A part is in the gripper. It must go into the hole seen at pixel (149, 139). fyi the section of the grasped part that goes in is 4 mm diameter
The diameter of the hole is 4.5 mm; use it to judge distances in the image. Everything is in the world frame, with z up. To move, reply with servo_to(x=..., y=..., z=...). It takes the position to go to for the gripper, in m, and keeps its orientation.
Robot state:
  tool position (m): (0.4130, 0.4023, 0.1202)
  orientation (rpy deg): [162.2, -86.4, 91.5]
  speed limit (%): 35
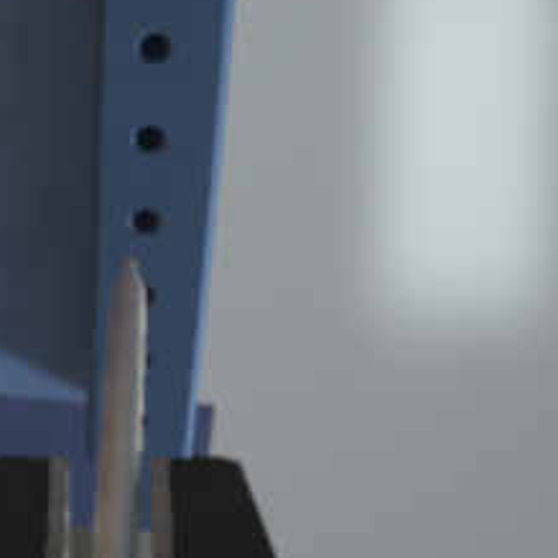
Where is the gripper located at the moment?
(0.4130, 0.4023, 0.1202)
